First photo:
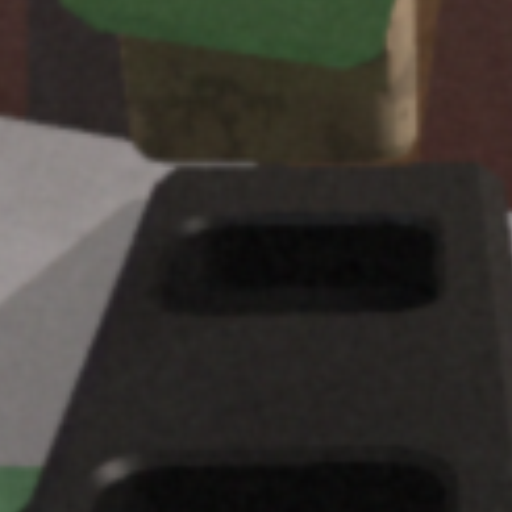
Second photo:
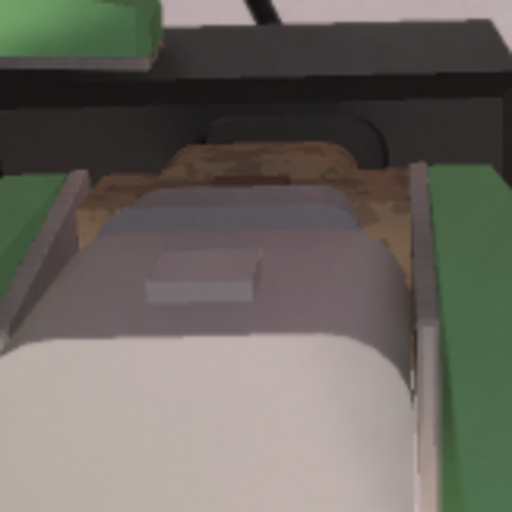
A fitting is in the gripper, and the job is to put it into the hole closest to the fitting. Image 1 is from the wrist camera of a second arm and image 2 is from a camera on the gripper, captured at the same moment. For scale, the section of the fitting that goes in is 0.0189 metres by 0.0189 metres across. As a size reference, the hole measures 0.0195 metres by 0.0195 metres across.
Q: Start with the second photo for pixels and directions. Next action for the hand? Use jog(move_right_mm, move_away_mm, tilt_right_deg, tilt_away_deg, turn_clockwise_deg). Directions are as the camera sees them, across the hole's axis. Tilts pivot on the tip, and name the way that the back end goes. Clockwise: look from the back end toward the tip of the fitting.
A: jog(2.1, 0.2, 0, 0, 0)
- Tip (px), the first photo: (281, 122)
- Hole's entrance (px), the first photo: (302, 259)
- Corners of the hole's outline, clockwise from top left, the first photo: (183, 217), (433, 213), (437, 307), (151, 312)
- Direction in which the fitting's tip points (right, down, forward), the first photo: [0.00, 0.86, 0.51]
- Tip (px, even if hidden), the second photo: (266, 232)
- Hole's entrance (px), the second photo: (292, 210)
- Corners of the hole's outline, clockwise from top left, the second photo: (196, 124), (380, 119), (385, 292), (207, 297)
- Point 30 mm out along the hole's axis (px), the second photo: (270, 305)
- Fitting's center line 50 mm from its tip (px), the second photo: (195, 461)
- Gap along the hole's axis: 10.7 mm
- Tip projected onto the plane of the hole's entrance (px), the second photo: (274, 203)
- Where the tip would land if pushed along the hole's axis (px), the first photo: (290, 269)
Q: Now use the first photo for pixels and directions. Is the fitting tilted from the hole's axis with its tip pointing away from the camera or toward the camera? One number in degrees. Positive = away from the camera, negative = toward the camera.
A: 0
